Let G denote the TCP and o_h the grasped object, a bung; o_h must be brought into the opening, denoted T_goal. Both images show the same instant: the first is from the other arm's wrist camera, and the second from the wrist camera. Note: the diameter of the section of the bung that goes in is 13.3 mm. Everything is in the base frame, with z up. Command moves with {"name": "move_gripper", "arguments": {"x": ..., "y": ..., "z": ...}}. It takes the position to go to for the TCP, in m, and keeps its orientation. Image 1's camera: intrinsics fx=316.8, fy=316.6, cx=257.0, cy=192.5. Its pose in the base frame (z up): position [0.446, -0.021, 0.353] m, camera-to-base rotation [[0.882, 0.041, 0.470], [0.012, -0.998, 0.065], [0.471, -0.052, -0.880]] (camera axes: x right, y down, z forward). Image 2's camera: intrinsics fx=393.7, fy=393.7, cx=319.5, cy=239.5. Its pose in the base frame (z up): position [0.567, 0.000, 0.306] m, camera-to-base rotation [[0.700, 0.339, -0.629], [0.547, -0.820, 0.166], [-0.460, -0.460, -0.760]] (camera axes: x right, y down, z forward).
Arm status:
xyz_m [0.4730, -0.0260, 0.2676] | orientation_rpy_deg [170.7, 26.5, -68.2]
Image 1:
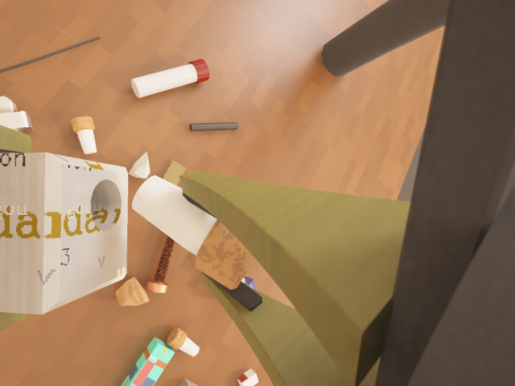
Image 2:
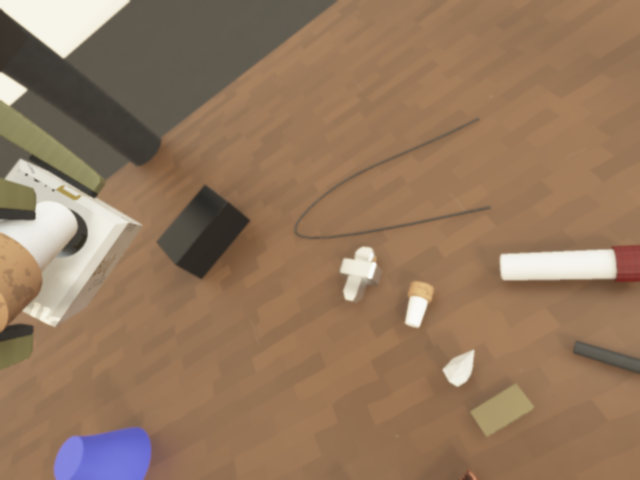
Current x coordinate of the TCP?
0.4730
